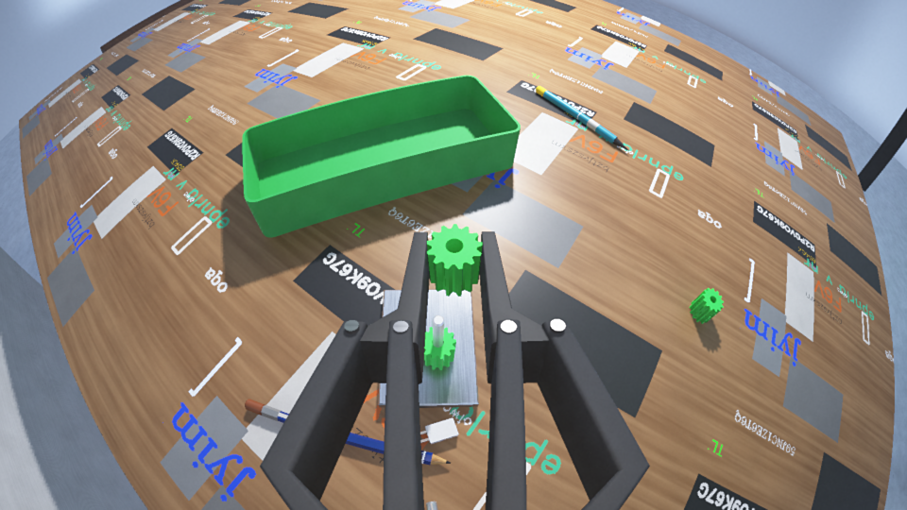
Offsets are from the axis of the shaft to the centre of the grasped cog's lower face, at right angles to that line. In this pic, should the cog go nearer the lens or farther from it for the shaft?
Nearer
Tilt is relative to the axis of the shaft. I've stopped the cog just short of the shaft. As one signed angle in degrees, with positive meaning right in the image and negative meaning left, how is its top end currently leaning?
-2.6°
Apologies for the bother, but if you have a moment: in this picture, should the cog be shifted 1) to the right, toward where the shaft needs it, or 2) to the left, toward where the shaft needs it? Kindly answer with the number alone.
2
